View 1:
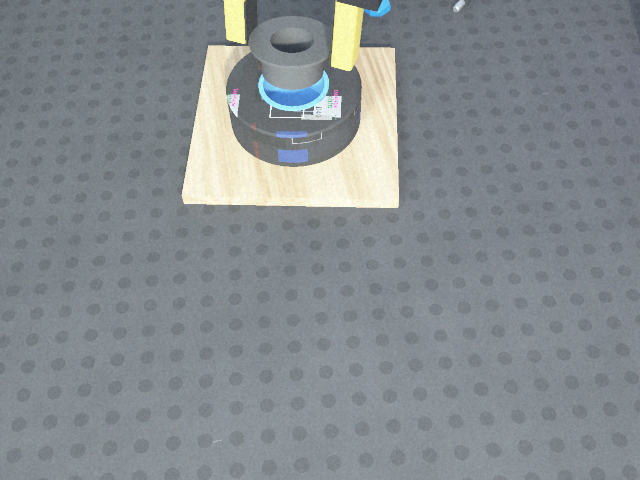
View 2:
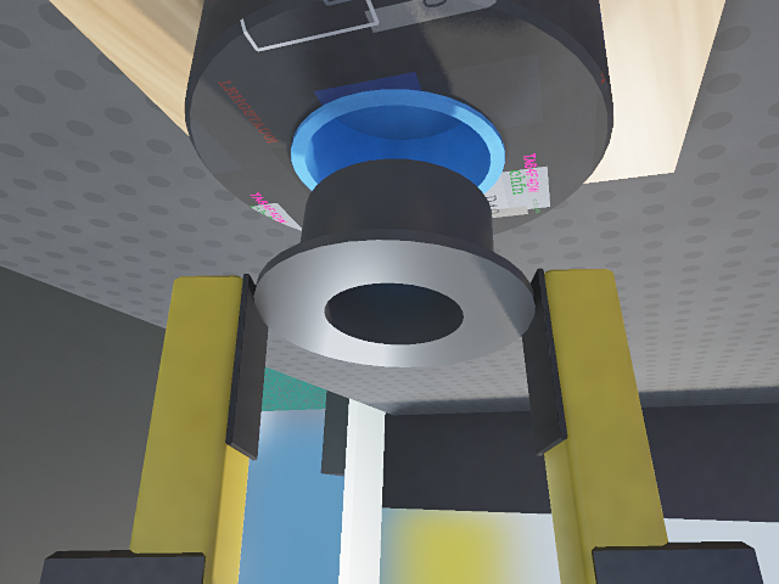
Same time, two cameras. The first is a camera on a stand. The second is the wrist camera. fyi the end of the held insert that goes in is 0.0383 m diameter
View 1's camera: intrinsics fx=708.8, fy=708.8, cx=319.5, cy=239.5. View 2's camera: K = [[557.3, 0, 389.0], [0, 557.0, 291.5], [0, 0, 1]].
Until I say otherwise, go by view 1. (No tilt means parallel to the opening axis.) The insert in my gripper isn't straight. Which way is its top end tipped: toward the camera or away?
Away from the camera.
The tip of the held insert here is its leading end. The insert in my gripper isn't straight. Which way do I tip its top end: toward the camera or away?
Toward the camera.
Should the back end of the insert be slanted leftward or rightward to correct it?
It should be slanted leftward.
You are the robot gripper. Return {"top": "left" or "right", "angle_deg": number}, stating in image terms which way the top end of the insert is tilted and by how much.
{"top": "right", "angle_deg": 2}
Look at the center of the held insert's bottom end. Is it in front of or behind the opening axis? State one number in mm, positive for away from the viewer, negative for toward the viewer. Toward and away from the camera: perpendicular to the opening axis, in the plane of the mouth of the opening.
-1.5
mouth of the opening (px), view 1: (293, 83)
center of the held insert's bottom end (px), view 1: (292, 70)
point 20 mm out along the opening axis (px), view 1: (292, 59)
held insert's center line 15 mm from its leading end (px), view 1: (292, 49)
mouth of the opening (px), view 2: (397, 166)
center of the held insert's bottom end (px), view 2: (398, 222)
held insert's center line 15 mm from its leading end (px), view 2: (395, 285)
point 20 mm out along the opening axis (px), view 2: (394, 252)
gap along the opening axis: 12.5 mm
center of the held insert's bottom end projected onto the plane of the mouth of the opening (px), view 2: (399, 170)
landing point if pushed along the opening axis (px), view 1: (293, 85)
